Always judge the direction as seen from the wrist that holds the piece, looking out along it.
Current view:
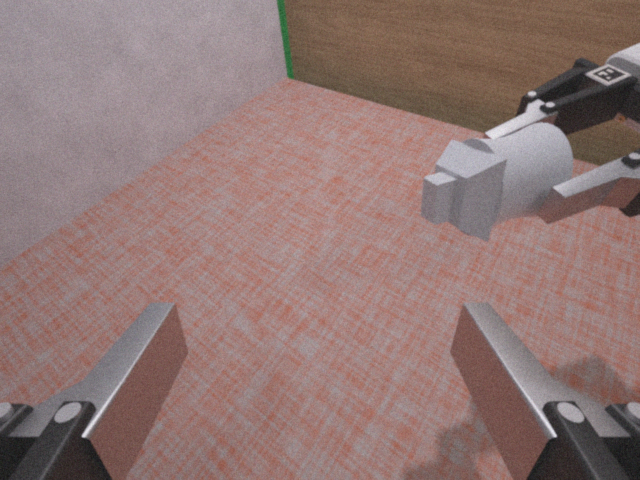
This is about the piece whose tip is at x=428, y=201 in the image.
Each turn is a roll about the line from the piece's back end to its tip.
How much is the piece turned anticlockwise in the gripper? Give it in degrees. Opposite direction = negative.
-18.5
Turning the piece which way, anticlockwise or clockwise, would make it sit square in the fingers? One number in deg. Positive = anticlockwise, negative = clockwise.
18.5
